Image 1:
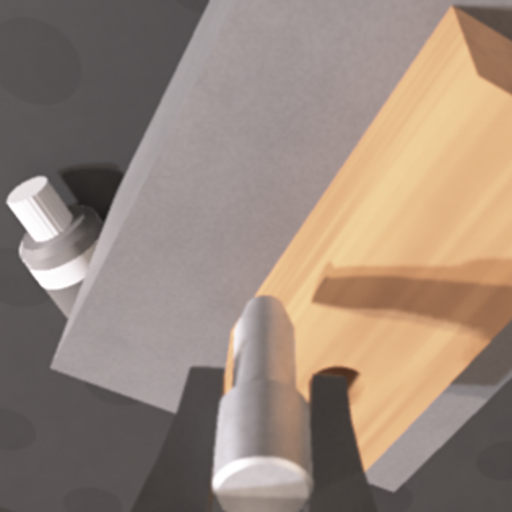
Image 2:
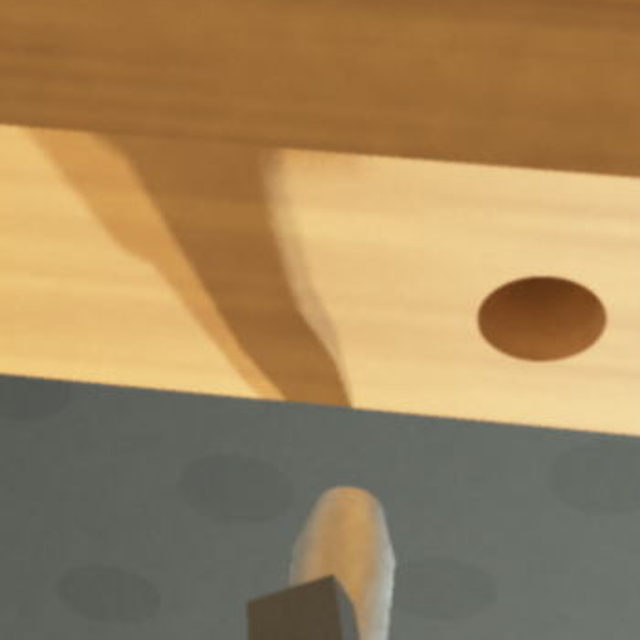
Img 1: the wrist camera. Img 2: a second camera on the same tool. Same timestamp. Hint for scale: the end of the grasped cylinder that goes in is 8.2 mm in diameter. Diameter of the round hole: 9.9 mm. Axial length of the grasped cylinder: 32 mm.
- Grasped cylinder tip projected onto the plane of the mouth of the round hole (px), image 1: (267, 286)
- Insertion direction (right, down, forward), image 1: [-0.01, -0.62, 0.79]
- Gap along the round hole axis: 0.0051 m
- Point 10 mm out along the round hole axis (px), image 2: (547, 423)
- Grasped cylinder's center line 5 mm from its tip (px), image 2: (343, 557)
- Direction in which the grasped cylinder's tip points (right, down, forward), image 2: [0.17, -0.63, 0.75]
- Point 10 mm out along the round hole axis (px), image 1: (338, 435)
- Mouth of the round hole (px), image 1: (337, 387)
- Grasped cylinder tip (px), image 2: (349, 507)
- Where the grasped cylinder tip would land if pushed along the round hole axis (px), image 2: (352, 458)
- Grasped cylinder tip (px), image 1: (265, 309)
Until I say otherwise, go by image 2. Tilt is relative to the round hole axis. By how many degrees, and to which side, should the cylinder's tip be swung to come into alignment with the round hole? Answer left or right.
3 degrees, left
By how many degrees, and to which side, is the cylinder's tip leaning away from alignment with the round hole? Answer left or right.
3 degrees, right
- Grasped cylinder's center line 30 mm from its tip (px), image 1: (263, 482)
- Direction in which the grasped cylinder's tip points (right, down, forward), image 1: [-0.06, -0.59, 0.81]
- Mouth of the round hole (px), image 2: (541, 320)
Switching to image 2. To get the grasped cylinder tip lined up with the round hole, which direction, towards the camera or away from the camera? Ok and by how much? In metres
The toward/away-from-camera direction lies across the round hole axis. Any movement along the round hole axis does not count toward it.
Towards, 0.0183 m
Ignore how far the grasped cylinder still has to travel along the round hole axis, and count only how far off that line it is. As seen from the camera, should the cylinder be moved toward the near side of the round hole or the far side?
near
